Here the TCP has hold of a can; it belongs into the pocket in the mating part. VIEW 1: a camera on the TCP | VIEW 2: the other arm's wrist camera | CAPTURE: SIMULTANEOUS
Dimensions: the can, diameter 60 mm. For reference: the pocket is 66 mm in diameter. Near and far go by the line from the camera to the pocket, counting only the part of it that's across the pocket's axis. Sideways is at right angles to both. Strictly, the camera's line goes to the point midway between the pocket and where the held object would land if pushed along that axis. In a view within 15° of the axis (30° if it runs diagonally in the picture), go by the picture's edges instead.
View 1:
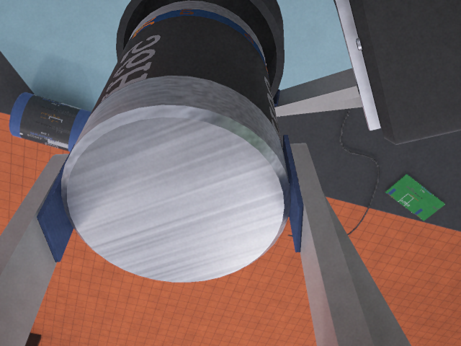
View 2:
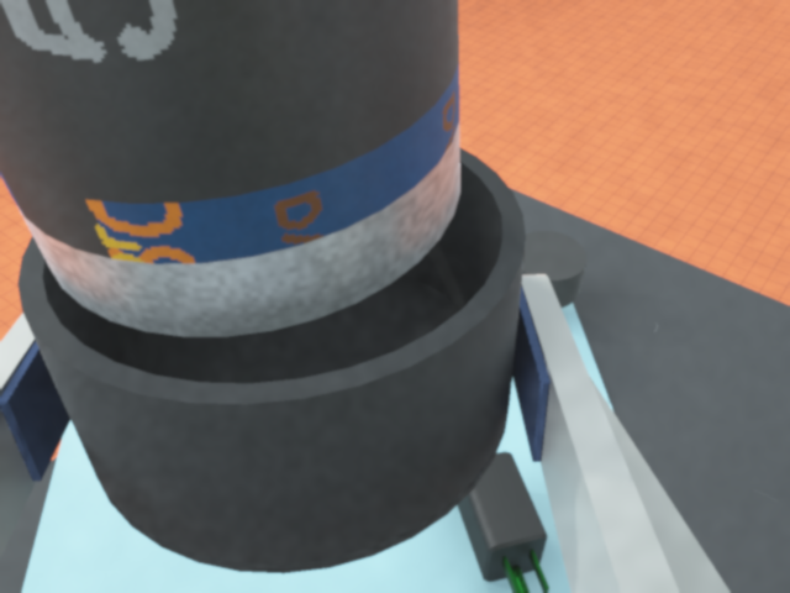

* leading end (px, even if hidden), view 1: (195, 72)
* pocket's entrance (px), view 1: (199, 61)
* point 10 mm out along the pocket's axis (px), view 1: (195, 70)
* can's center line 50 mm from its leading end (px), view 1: (187, 132)
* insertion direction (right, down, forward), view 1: [0.09, -0.58, 0.81]
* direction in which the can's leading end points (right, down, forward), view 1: [-0.01, -0.59, 0.81]
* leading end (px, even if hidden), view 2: (258, 197)
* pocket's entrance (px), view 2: (278, 223)
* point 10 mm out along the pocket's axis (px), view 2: (269, 162)
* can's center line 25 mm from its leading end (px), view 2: (218, 35)
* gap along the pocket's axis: 3 mm
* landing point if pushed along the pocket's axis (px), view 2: (260, 214)
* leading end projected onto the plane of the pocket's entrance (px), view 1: (196, 69)

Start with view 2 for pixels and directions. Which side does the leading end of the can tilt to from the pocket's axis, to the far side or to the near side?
far side

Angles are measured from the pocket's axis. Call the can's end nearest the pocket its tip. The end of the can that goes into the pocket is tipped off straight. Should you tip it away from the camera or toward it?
toward

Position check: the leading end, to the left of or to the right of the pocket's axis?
left

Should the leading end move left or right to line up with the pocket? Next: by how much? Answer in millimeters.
right, 2 mm

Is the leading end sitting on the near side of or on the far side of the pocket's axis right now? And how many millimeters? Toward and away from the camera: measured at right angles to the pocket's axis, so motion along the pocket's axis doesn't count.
far side, 3 mm

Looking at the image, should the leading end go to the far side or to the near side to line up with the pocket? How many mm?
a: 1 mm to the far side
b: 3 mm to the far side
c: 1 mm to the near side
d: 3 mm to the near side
d

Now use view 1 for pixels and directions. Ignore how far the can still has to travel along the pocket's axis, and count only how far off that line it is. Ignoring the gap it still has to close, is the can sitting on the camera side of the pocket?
No
